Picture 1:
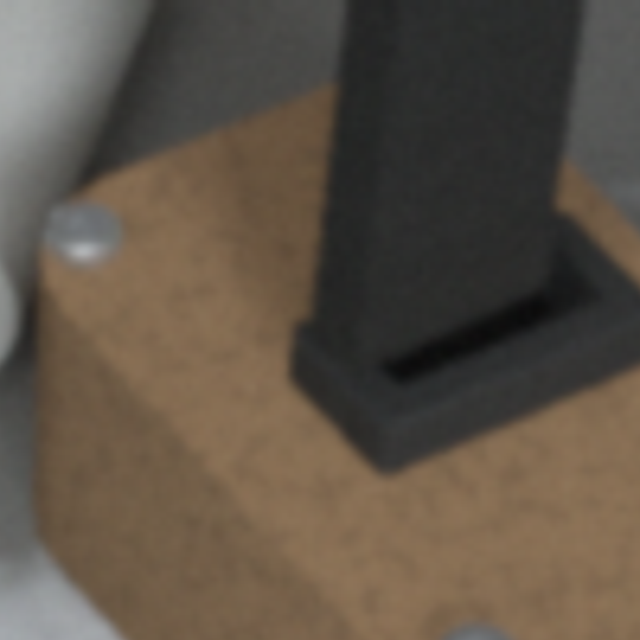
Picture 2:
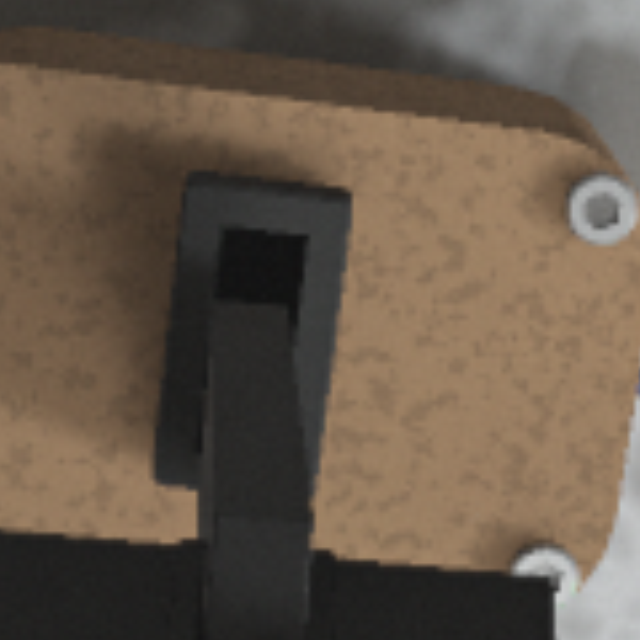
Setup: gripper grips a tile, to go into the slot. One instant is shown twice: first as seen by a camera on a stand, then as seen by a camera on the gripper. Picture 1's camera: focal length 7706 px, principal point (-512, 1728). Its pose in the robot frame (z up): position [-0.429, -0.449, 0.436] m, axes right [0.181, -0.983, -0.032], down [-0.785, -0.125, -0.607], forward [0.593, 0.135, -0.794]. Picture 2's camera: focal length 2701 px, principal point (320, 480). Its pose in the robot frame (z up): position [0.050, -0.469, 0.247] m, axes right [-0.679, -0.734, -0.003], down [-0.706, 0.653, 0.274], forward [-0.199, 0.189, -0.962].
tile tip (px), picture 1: (426, 310)
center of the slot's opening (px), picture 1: (477, 315)
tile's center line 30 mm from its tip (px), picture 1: (465, 8)
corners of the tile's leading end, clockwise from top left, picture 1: (307, 331), (498, 243), (544, 289), (353, 377)
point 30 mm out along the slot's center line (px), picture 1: (505, 6)
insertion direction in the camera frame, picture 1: [0.03, 0.61, 0.79]
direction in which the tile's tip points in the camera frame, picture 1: [0.00, 0.58, 0.81]
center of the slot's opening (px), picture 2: (250, 345)
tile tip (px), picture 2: (241, 410)
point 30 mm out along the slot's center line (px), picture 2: (238, 441)
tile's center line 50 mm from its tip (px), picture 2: (249, 604)
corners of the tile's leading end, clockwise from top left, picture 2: (213, 299), (287, 305), (268, 518), (196, 513)
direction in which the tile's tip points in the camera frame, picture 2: [-0.04, -0.27, 0.96]
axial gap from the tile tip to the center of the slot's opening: 2.7 mm
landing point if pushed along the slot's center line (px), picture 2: (242, 402)
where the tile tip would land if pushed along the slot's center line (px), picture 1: (424, 337)
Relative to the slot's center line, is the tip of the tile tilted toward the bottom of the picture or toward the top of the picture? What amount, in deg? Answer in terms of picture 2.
0°
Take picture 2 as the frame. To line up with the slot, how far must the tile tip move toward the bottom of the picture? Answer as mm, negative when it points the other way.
-4.8
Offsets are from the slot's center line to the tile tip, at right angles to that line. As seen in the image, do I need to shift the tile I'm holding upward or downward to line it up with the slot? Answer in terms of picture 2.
upward
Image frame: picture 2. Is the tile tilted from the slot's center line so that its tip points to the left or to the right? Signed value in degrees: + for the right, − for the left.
-2
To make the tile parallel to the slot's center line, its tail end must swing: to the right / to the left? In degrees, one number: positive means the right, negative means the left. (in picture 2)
-2
